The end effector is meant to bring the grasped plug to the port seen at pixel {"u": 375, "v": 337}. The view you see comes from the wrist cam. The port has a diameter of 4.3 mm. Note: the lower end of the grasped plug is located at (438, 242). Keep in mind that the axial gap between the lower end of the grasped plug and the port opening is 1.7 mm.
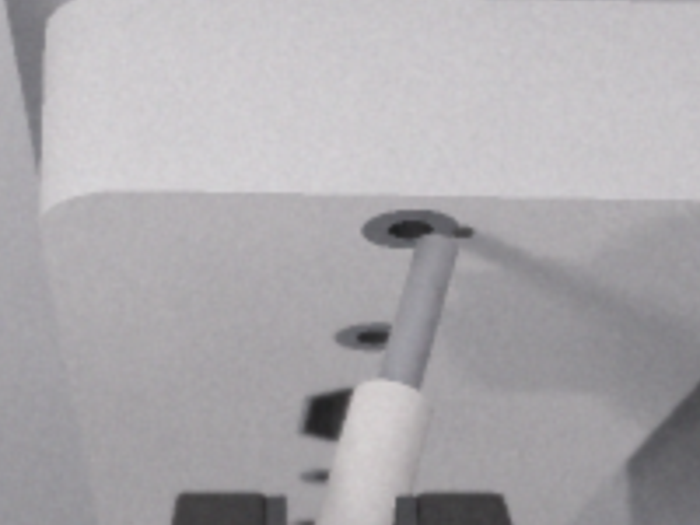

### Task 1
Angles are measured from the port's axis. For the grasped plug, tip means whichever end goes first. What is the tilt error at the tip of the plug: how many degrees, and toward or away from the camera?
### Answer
14° away from the camera

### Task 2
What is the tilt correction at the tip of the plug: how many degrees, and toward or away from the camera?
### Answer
14° toward the camera

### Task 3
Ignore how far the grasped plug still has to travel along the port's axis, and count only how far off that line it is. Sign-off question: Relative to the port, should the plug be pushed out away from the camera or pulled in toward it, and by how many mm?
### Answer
Out away from the camera, 30 mm

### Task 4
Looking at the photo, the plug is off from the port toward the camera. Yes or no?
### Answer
Yes

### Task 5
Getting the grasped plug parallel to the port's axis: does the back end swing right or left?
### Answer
right

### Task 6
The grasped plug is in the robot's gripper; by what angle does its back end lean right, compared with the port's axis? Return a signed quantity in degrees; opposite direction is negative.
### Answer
-15

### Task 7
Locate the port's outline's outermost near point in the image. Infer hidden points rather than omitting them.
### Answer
(375, 330)

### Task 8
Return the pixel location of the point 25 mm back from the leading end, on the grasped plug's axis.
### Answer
(374, 470)

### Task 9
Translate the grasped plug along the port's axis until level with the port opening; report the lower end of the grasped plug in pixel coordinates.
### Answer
(438, 225)

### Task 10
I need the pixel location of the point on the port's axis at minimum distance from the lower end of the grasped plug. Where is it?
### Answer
(375, 351)
